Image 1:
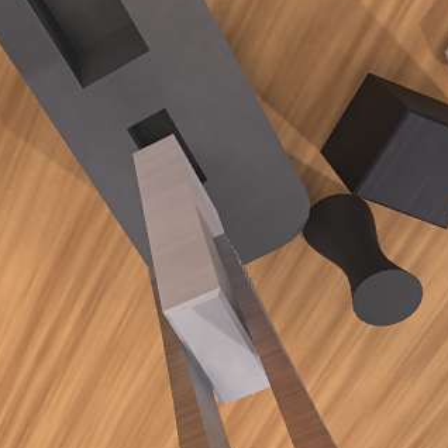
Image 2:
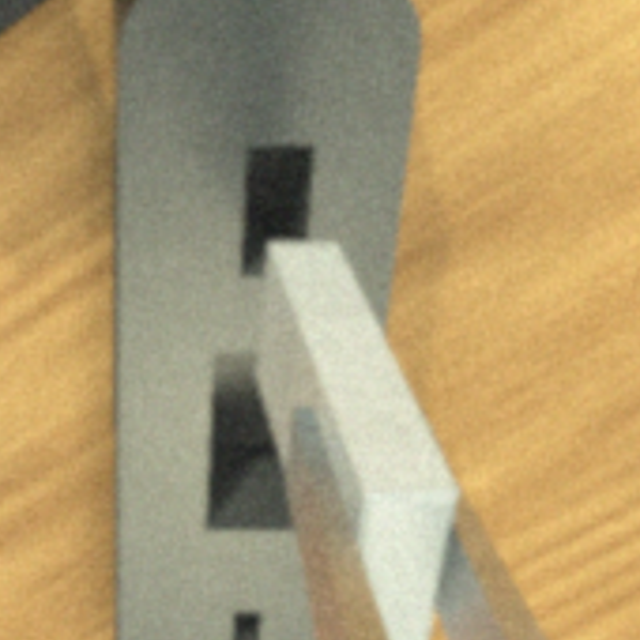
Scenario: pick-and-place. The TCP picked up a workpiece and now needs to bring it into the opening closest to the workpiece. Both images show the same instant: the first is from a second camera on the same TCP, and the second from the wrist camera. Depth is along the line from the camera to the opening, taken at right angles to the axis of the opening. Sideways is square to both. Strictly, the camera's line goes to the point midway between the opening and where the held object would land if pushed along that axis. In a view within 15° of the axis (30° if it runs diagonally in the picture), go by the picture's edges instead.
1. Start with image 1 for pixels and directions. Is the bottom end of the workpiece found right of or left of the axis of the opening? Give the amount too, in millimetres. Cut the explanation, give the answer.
Left, 0.4 mm
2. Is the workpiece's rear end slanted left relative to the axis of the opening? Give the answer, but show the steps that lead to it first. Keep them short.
Leading end at (175,181)
50 mm back along its center line: (220,345)
If it were straight, that would be at (231,339)
The difference has a component of 12.4 px left
At about 6.85 px/mm, that's 12.4 / 6.85 = 1.8 mm
Its rear end leans asin(1.8 / 50) = 2° that way, so its leading end points right
Answer: Yes
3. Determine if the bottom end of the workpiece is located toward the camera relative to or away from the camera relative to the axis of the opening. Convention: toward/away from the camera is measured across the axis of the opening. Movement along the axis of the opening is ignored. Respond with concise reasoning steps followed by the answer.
Image 1: leading end at (175,181), opening at (167,155)
Image 2: leading end at (294,308), opening at (276,213)
Let g be the gap along the axis, d the offset away from image 1's camera, and s the offset to the right in image 1
s ≈ -0.4 mm
In image 1 it looks 5.6 mm out along the axis: 0.46 g + 0.89 d = 5.6
In image 2 it looks 12.9 mm out along the axis: 0.47 g - 0.76 d - 0.44 s = 12.9
Solving: g = 20.3 mm, d = -4.2 mm
Answer: Toward
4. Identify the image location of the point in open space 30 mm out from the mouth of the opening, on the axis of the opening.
(191,222)
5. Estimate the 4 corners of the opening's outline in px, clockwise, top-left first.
(126,129), (165,107), (207,180), (170,199)
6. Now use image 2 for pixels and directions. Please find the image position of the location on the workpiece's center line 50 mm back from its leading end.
(395,569)
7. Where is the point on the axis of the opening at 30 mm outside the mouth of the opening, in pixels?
(312,320)
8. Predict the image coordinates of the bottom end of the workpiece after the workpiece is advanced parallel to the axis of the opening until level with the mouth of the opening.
(272,238)
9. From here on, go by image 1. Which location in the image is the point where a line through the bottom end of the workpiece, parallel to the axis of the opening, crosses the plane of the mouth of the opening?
(160,140)
